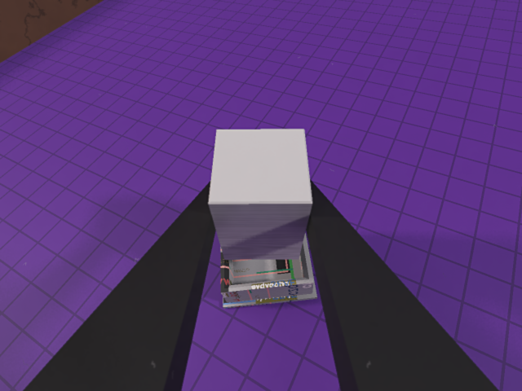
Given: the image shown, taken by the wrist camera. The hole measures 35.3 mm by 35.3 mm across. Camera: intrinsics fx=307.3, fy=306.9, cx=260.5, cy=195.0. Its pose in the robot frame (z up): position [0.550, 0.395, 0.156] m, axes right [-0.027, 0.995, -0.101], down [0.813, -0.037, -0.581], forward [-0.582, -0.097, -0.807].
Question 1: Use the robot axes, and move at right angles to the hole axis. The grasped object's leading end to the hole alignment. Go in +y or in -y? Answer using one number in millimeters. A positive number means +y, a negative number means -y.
-1

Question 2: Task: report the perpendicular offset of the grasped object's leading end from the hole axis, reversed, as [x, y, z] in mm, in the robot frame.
[1.4, -0.7, 0.0]

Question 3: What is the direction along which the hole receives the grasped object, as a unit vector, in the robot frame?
[0.00, 0.00, -1.00]

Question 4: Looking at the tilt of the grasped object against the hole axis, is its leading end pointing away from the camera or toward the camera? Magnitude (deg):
Away, 3°

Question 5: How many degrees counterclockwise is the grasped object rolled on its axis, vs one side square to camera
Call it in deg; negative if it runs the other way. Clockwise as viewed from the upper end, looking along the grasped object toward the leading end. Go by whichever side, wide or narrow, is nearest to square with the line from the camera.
-1

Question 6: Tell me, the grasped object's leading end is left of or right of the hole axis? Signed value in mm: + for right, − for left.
1

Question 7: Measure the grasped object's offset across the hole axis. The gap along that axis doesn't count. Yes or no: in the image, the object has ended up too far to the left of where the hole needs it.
No

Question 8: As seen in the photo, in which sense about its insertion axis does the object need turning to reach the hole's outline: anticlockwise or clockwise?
anticlockwise

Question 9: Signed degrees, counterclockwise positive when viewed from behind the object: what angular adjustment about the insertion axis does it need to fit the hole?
+4

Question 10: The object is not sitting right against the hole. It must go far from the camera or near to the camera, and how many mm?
Near to the camera, by 1 mm.
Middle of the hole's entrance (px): (263, 245)
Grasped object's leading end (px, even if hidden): (261, 227)
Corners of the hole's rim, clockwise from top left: (227, 219), (293, 211), (304, 275), (228, 283)
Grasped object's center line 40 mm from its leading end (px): (260, 173)
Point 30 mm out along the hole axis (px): (256, 213)
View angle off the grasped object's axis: 28°
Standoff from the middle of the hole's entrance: 16 mm
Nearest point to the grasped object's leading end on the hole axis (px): (259, 229)
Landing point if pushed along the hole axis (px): (264, 243)
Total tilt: 6°
